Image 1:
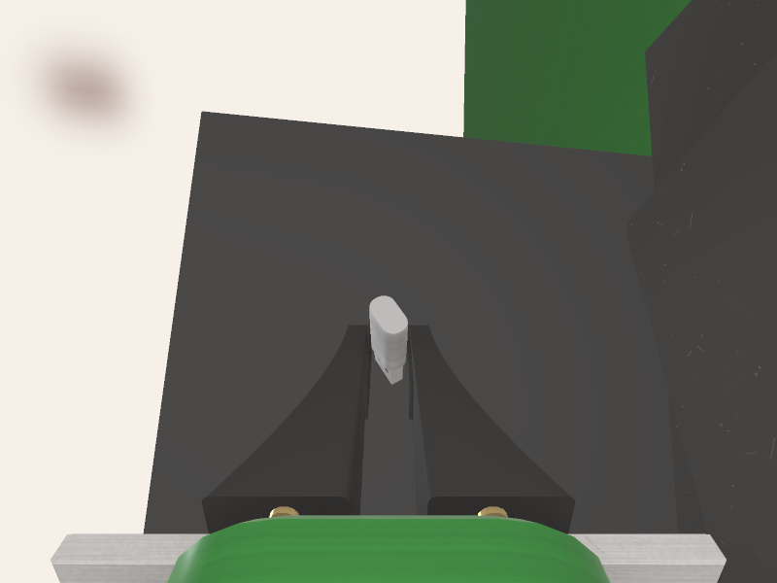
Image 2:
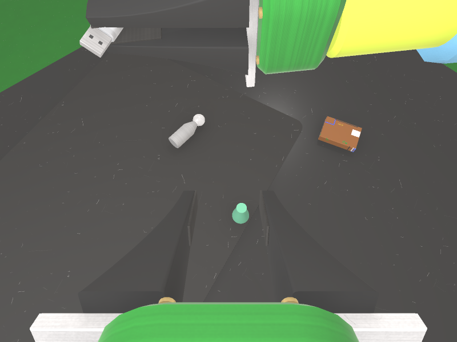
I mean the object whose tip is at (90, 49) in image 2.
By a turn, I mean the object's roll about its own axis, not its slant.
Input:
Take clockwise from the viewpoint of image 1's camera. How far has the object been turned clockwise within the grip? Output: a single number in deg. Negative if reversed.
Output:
-31
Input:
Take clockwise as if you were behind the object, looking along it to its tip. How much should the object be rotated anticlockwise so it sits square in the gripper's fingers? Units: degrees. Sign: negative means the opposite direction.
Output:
-31
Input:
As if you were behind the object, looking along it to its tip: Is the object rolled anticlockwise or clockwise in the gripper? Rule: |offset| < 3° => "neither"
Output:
anticlockwise
